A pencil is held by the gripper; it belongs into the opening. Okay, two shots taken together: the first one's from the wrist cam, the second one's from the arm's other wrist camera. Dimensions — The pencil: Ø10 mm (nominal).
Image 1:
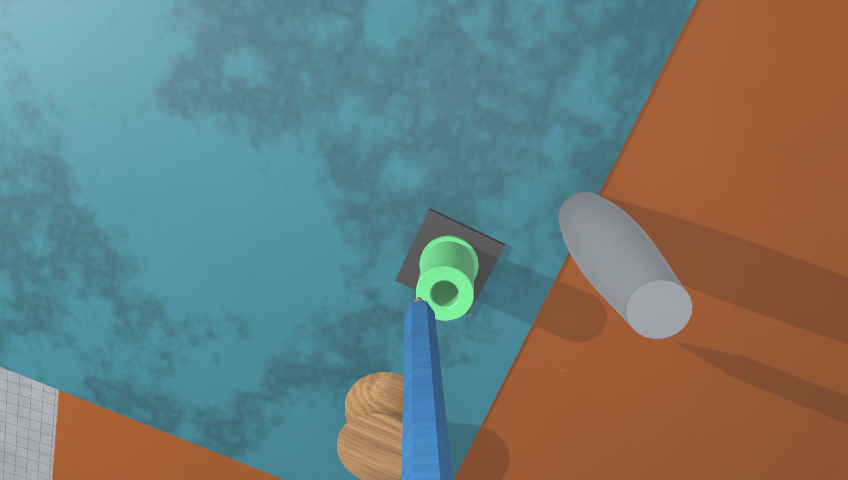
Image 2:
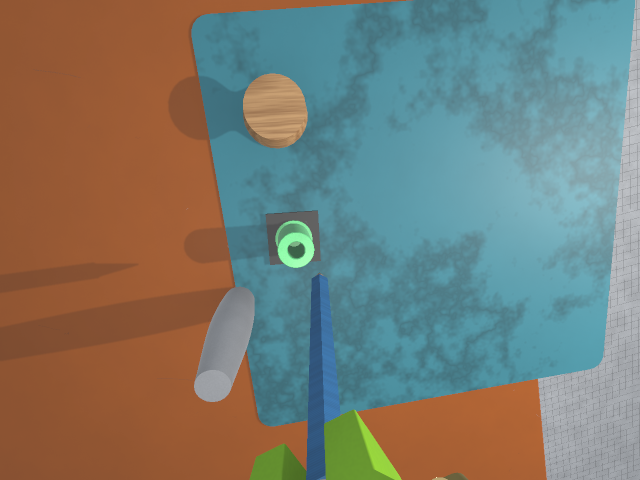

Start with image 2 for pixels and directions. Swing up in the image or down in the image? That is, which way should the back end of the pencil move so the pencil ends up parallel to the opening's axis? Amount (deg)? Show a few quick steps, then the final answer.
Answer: Leading end at (319, 273)
50 mm back along its center line: (320, 314)
If it were straight, that would be at (331, 308)
The difference has a component of 6.2 px down in the image
At about 2.13 px/mm, that's 6.2 / 2.13 = 2.9 mm
Its back end leans asin(2.9 / 50) = 3° that way, so its leading end points up in the image
Answer: up, 3°
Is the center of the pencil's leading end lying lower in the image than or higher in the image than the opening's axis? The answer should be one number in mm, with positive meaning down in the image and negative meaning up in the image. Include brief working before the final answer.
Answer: Leading end at (319, 273), opening at (296, 250)
Gap along the axis ≈ 32.5 mm
Pushed straight in, it lands at (314, 258)
Its miss has a component of 9.1 px down in the image
Scale that way ≈ 1.45 px/mm
Offset = 9.1 / 1.45 = 6.3 mm
Answer: +6.3
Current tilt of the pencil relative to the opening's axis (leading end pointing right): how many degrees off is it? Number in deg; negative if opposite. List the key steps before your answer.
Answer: Leading end at (319, 273)
50 mm back along its center line: (320, 314)
If it were straight, that would be at (331, 308)
The difference has a component of 11.1 px left
At about 2.27 px/mm, that's 11.1 / 2.27 = 4.9 mm
Its back end leans asin(4.9 / 50) = 6° that way, so its leading end points right
Answer: +6
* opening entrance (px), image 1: (444, 294)
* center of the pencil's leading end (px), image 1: (418, 298)
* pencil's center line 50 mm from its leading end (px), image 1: (422, 367)
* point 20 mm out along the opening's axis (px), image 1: (442, 313)
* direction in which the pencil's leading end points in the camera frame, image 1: [-0.02, -0.27, 0.96]
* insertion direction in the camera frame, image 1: [0.09, -0.27, 0.96]
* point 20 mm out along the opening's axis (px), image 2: (297, 258)
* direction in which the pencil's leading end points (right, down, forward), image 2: [-0.02, -0.27, 0.96]
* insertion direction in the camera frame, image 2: [-0.12, -0.21, 0.97]
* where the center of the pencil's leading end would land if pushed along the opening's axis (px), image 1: (426, 268)
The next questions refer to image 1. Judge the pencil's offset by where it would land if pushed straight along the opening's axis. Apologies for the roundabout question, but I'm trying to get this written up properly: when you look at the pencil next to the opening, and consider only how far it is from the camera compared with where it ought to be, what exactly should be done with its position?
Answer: Move it farther from the camera
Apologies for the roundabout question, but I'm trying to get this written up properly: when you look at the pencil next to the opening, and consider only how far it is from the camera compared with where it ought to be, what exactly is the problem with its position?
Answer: It's too close to the camera
